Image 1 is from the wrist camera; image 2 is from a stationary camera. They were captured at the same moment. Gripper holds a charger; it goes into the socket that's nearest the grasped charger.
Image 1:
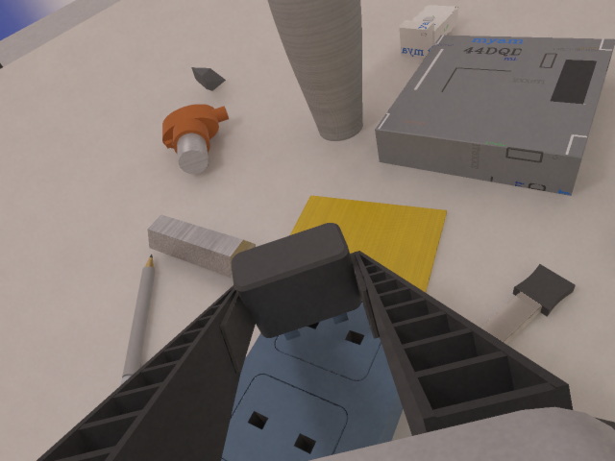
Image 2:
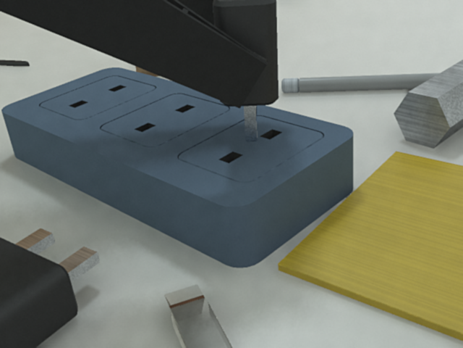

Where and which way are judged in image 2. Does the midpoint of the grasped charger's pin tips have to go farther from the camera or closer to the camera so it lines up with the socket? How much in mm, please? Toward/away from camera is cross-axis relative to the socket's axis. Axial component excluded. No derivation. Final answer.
6 mm closer
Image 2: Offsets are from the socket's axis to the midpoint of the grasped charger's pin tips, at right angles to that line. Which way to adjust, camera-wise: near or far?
Near.
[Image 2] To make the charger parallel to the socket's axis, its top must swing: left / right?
Left
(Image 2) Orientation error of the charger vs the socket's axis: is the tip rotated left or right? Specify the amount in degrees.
2.0° left
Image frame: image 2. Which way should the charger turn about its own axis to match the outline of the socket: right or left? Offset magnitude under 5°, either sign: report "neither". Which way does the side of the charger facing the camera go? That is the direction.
Left
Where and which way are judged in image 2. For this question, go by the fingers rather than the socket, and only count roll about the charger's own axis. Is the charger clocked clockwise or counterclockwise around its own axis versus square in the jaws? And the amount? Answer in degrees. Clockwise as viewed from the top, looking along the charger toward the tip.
5.1° counterclockwise
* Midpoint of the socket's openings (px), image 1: [332, 329]
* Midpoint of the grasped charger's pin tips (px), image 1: [317, 327]
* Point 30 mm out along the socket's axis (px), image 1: [318, 292]
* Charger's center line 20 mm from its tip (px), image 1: [306, 301]
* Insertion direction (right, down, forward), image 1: [0.22, 0.65, 0.72]
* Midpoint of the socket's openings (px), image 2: [251, 145]
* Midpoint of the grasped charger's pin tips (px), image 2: [251, 125]
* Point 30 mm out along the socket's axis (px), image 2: [244, 66]
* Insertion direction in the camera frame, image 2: [0.10, 0.87, 0.48]
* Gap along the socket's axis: 5 mm
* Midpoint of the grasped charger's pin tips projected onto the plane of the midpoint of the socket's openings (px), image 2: [252, 138]
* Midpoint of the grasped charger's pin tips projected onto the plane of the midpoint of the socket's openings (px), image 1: [319, 333]
